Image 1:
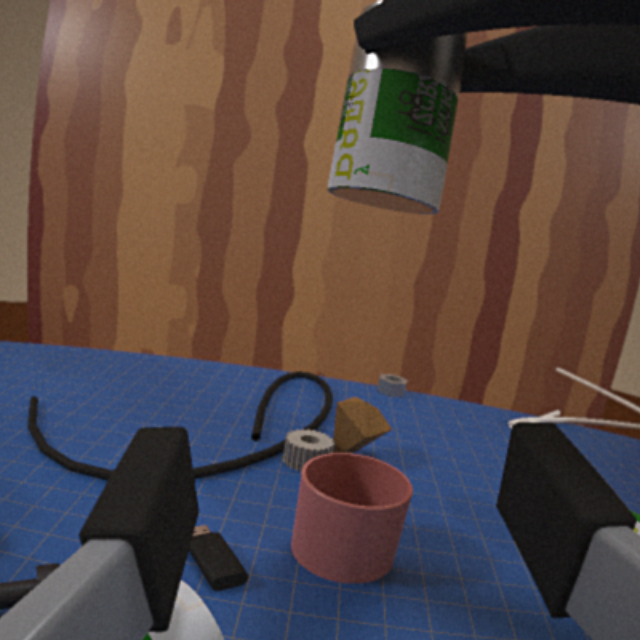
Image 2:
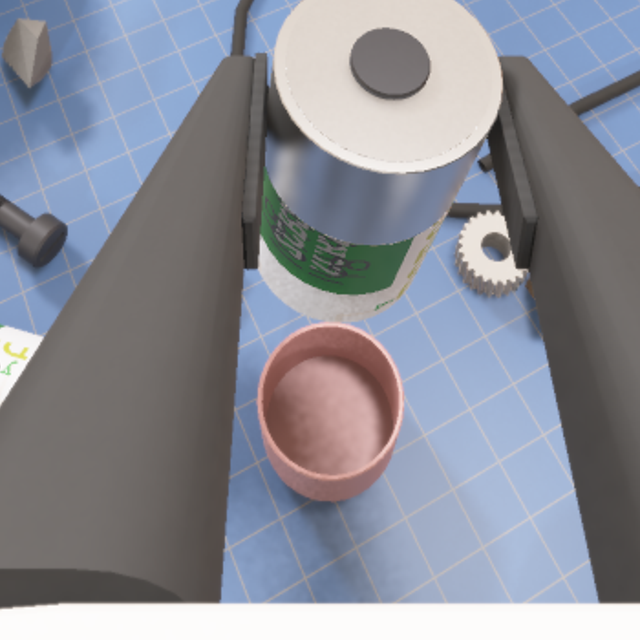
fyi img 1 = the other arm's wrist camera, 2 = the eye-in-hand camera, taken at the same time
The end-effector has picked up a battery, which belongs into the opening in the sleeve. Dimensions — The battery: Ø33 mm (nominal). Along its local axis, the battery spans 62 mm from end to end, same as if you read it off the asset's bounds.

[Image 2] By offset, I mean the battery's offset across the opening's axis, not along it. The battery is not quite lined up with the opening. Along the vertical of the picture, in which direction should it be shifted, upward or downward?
Downward
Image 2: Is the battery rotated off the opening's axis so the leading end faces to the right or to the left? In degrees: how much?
left, 6°
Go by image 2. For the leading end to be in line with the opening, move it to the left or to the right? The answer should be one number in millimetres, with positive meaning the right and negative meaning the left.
0
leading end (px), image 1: (382, 201)
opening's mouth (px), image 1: (358, 478)
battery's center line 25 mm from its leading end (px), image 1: (396, 124)
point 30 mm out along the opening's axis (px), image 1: (374, 394)
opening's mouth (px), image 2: (330, 397)
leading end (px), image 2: (336, 235)
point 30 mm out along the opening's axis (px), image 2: (332, 364)
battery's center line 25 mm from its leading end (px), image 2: (354, 177)
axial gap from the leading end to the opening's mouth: 89 mm
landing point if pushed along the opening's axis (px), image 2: (330, 365)
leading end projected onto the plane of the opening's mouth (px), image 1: (338, 470)
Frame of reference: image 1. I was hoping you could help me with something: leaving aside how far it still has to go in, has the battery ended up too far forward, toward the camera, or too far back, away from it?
back
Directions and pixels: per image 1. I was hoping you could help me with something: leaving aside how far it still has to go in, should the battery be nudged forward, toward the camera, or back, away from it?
forward
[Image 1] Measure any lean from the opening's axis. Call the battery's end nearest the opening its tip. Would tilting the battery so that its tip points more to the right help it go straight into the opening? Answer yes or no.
yes
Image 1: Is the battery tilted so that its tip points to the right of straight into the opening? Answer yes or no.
no
